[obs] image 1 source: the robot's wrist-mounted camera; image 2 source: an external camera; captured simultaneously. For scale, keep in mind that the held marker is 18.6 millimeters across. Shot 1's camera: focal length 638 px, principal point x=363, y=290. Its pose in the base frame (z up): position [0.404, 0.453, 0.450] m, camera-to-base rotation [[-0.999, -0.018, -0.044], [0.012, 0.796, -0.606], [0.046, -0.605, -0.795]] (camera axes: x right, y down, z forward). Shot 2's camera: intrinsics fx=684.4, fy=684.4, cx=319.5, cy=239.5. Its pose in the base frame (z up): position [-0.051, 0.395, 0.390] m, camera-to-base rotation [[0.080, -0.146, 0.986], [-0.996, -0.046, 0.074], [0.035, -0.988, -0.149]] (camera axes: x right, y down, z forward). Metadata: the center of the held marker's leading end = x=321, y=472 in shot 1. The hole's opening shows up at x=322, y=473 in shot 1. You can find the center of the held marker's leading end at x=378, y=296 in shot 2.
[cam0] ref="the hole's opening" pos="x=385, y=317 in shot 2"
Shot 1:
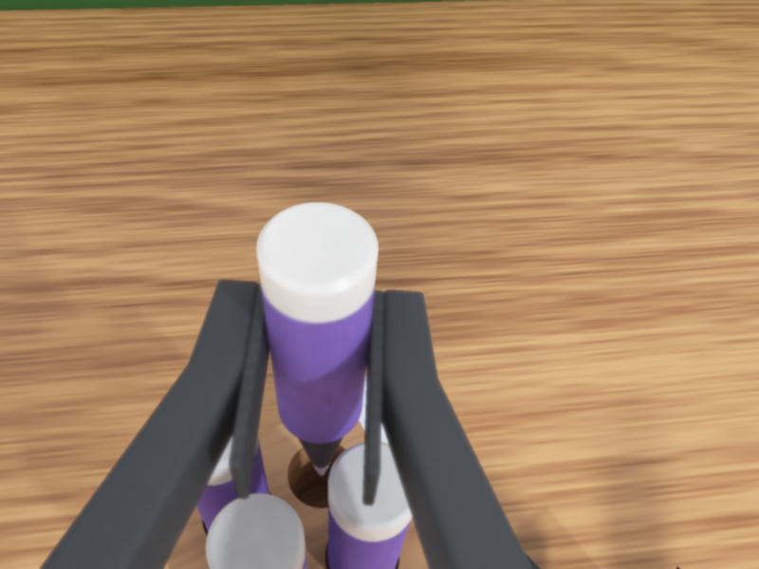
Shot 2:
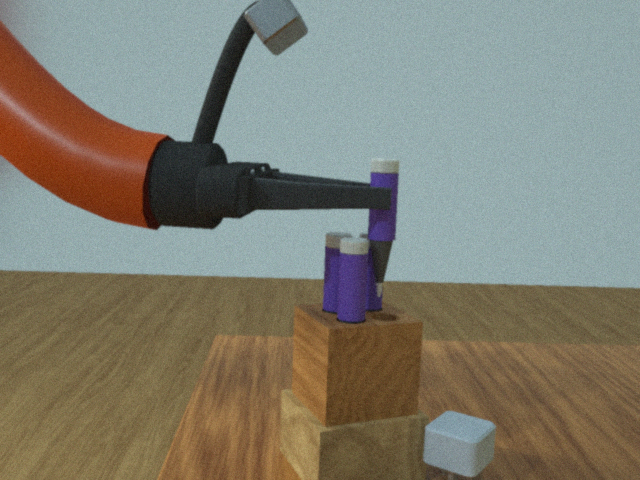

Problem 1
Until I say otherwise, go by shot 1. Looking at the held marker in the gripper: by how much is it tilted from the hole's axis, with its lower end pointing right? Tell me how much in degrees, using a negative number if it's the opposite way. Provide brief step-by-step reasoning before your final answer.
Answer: Lower end at x=321, y=472
50 mm back along its center line: x=319, y=380
If it were straight, that would be at x=319, y=380
The difference has a component of 0.0 px left
At about 4.84 px/mm, that's 0.0 / 4.84 = 0.0 mm
Its top leans asin(0.0 / 50) = 0° that way
=> 0
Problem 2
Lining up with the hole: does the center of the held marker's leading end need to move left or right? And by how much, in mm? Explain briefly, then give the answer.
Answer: Lower end at x=321, y=472, hole at x=322, y=473
Gap along the axis ≈ 14.2 mm
Pushed straight in, it lands at x=321, y=490
Its miss has a component of 0.8 px left
Scale that way ≈ 3.46 px/mm
Offset = 0.8 / 3.46 = 0.2 mm
=> Right, 0.2 mm
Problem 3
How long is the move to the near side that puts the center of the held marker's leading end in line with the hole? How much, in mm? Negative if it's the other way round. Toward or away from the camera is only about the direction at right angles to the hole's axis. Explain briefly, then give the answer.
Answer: Shot 1: lower end at x=321, y=472, hole at x=322, y=473
Shot 2: lower end at x=378, y=296, hole at x=385, y=317
Let g be the gap along the axis, d the offset away from shot 1's camera, and s the offset to the right in shot 1
s ≈ -0.2 mm
In shot 1 it looks 0.4 mm out along the axis: 0.36 g + 0.93 d = 0.4
In shot 2 it looks 13.7 mm out along the axis: 0.97 g + 0.02 d - 0.25 s = 13.7
Solving: g = 14.2 mm, d = -5.1 mm
=> -5.1
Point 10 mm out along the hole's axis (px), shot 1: x=322, y=459
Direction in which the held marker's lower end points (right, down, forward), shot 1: [-0.05, 0.61, 0.79]
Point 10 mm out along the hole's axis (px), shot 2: x=385, y=303
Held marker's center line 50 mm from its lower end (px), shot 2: x=382, y=224
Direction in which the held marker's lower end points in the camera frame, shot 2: [-0.04, 0.99, 0.15]
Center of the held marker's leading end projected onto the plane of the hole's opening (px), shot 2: x=377, y=316
